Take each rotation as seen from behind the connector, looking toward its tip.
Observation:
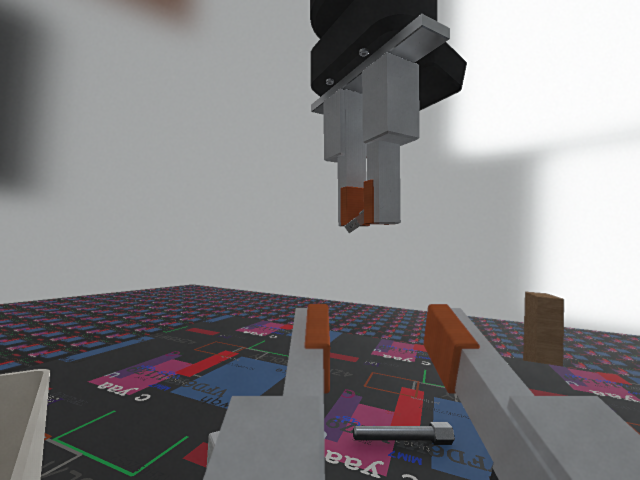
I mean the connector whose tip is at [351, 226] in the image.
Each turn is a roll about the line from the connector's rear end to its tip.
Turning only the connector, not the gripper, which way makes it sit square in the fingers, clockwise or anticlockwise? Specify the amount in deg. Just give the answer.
anticlockwise, 18 degrees
